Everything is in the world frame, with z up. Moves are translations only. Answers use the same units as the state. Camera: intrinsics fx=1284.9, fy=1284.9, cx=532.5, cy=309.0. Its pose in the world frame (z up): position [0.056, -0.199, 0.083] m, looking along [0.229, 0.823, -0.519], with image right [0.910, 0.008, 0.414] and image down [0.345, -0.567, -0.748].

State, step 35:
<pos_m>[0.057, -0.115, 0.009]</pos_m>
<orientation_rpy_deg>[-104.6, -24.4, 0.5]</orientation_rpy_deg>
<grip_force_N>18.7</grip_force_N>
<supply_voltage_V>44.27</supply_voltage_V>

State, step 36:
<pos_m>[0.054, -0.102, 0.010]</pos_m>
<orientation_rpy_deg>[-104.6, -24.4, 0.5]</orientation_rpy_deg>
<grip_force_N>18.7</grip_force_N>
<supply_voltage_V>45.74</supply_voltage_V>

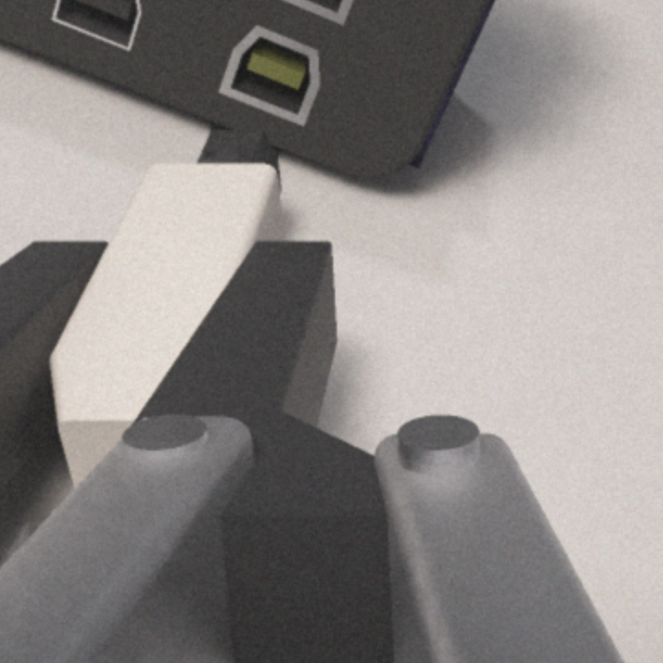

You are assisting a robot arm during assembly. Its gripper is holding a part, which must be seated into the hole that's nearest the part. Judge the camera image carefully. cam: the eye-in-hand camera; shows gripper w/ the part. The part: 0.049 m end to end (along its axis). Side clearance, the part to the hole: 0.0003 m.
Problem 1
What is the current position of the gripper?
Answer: [0.054, -0.102, 0.010]
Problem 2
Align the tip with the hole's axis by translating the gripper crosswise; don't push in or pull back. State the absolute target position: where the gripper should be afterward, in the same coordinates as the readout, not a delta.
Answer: [0.054, -0.102, 0.012]
